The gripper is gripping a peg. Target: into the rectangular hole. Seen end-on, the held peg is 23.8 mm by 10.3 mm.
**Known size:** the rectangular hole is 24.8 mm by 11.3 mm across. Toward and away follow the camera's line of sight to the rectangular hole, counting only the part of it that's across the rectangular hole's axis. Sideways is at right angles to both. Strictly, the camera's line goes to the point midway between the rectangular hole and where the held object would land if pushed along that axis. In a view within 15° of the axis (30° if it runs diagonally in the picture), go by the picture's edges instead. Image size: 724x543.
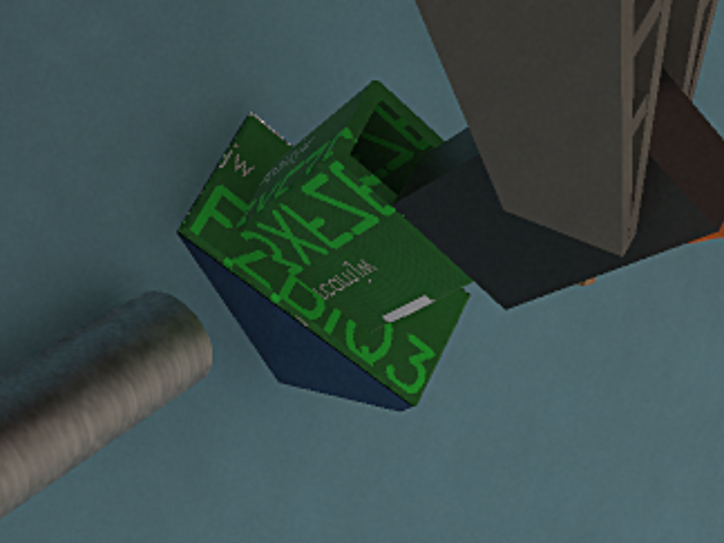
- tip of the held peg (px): (465, 234)
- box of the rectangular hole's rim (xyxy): [349, 98, 501, 261]
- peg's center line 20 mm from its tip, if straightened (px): (541, 192)
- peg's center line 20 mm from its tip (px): (537, 199)
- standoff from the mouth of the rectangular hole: 2.3 mm
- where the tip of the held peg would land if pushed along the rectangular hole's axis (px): (457, 238)
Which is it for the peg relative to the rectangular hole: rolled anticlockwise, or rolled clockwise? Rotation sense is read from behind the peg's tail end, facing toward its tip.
clockwise
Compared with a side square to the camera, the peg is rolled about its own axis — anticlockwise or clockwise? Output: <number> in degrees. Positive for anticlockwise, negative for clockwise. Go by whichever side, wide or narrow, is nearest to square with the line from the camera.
26.7
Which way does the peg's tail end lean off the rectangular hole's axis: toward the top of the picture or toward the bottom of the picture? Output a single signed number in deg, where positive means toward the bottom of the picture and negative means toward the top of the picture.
1.4
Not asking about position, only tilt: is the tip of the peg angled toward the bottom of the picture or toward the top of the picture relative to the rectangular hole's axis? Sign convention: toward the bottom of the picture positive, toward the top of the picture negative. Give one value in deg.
-1.4
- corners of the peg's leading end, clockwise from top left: (423, 154), (533, 261), (505, 310), (391, 205)
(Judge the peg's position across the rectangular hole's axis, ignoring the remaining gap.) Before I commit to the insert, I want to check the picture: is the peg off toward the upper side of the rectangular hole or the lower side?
It's off toward the lower side in the picture.
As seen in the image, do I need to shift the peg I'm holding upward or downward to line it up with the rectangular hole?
upward
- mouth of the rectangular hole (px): (428, 182)
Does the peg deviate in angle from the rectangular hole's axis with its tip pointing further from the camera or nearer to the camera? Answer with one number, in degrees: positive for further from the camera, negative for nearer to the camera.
3.8
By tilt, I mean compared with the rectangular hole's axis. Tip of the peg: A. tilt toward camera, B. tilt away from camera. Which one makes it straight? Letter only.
A
